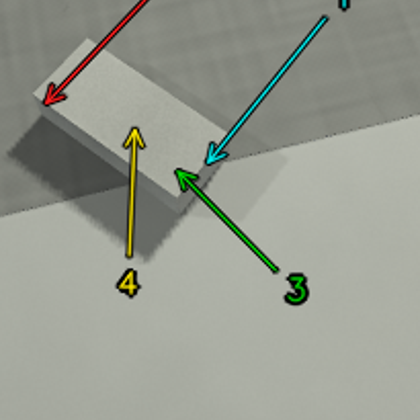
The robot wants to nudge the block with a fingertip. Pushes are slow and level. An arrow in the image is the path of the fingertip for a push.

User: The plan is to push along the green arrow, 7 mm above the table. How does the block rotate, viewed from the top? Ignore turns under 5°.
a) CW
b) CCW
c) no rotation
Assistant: c
